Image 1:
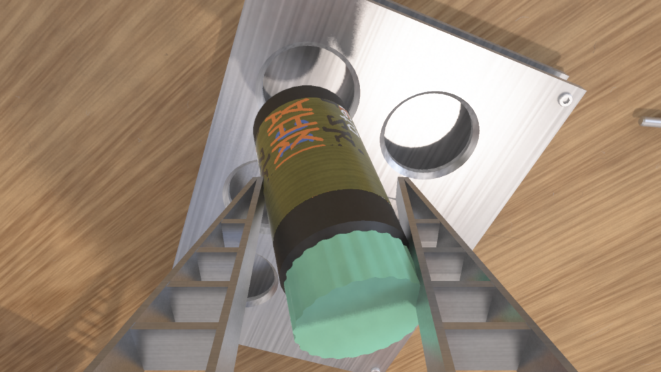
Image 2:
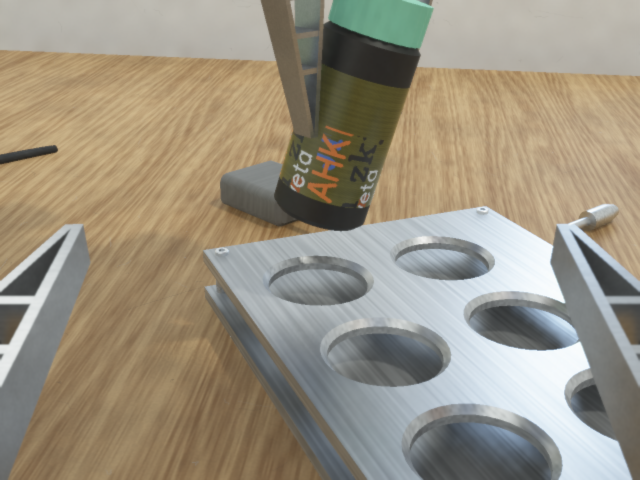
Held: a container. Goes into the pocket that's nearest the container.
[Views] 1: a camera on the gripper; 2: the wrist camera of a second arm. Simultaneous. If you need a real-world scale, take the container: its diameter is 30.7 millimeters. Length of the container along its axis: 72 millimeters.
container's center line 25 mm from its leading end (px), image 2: (340, 141)
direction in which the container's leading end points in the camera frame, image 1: [-0.22, -0.66, 0.72]
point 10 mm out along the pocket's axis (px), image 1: (306, 105)
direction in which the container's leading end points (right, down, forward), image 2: [-0.29, 0.89, 0.35]
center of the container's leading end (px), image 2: (317, 213)
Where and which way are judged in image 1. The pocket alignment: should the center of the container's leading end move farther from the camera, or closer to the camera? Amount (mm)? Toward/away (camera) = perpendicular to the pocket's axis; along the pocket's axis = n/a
0.5 mm closer
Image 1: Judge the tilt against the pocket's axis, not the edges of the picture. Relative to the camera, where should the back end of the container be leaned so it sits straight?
Toward the camera
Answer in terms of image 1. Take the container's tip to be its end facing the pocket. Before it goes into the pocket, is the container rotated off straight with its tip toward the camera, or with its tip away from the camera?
It's rotated with its tip toward the camera.
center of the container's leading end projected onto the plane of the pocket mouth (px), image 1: (304, 95)
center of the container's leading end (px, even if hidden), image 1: (301, 125)
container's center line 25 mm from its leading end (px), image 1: (317, 175)
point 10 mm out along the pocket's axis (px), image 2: (318, 252)
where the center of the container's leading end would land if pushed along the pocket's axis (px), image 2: (316, 280)
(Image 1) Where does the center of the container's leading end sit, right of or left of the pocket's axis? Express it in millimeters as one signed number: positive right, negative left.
-1.1
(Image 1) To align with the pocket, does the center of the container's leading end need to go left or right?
right
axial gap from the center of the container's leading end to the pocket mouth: 24.5 mm
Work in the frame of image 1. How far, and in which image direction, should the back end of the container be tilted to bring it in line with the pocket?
14° to the left
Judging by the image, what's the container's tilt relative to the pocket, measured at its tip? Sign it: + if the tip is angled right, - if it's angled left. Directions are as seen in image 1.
-14°
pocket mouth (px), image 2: (318, 279)
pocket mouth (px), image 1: (308, 94)
